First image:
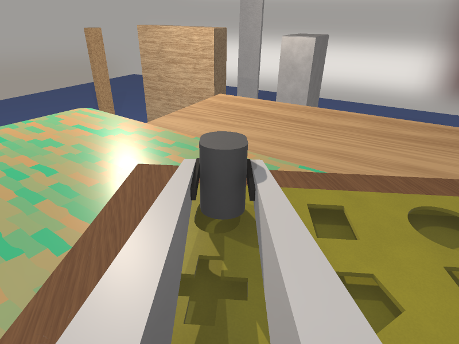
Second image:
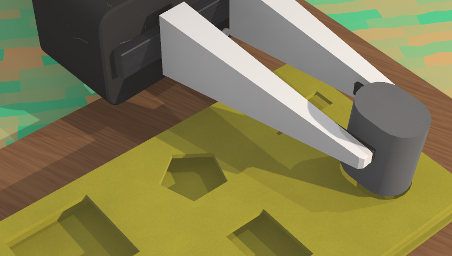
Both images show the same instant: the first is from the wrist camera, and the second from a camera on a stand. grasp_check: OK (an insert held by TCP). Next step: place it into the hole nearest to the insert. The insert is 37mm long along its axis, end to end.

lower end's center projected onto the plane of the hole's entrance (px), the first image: (222, 212)
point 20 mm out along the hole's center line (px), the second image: (380, 140)
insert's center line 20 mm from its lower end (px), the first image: (223, 170)
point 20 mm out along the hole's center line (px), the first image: (218, 182)
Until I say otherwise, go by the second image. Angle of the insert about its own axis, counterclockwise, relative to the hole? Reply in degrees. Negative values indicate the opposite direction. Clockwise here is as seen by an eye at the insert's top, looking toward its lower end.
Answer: 5
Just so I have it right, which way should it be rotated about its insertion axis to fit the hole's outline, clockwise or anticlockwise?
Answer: Clockwise
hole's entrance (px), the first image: (218, 213)
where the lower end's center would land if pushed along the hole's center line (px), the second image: (374, 177)
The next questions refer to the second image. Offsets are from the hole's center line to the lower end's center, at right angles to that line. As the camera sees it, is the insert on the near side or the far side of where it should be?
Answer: the near side
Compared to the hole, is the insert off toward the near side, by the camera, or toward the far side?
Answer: Toward the near side, 2.9 mm.
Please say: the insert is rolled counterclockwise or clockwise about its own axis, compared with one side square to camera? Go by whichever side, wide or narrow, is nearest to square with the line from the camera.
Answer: clockwise
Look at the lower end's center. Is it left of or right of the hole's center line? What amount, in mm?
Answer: 0.1 mm left
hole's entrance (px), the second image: (375, 172)
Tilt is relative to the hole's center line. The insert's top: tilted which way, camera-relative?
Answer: Toward the camera.
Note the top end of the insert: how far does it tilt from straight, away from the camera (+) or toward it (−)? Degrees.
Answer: -3°
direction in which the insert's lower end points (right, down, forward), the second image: [-0.06, 0.67, 0.74]
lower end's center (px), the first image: (222, 203)
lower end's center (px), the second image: (375, 168)
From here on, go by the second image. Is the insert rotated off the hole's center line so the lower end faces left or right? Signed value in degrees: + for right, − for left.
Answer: -4
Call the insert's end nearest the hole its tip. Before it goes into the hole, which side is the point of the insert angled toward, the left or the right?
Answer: It's angled toward the left.
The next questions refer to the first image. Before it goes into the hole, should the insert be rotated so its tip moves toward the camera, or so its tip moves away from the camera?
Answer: It should be rotated so its tip moves away from the camera.
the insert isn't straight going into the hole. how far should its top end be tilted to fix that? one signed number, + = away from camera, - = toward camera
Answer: -5°
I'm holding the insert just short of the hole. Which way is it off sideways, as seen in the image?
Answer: Right.
